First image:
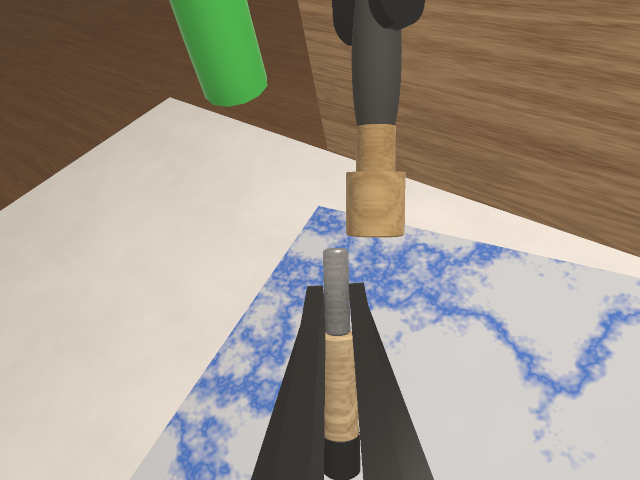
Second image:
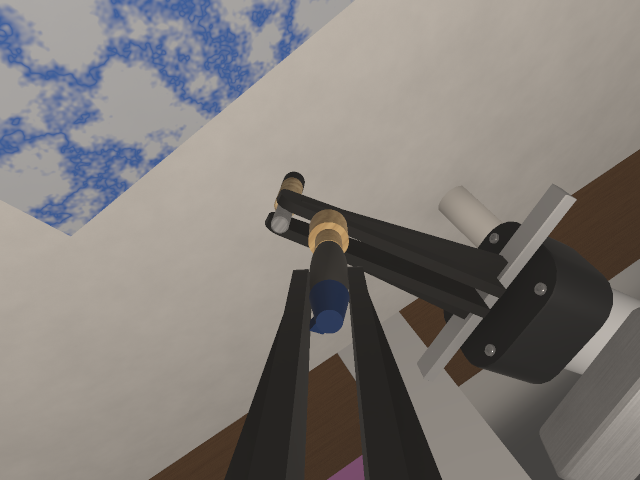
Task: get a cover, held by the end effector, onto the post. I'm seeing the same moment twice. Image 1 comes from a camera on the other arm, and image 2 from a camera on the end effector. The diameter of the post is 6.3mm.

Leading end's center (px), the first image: (375, 235)
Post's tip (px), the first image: (335, 248)
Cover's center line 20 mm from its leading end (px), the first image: (375, 141)
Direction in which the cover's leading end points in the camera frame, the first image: [0.00, 1.00, 0.09]
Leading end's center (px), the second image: (328, 227)
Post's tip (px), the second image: (279, 225)
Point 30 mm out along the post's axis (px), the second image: (267, 261)
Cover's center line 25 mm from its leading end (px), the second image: (328, 255)
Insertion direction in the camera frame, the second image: [0.04, -0.37, 0.93]
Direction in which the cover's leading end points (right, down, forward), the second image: [0.01, -0.36, 0.93]
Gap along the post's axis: 4.1 mm
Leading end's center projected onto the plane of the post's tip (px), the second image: (328, 222)
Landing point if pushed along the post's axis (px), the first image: (375, 253)
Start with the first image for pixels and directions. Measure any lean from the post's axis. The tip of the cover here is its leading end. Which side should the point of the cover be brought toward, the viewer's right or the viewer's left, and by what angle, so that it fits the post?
The viewer's right, 2°
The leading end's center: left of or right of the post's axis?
Right
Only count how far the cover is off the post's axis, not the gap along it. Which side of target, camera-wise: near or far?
Near.
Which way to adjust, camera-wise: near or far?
Far.
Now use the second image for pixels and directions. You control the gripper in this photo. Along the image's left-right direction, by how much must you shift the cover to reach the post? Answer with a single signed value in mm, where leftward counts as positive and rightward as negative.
+16.2 mm
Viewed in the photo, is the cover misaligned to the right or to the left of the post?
Right
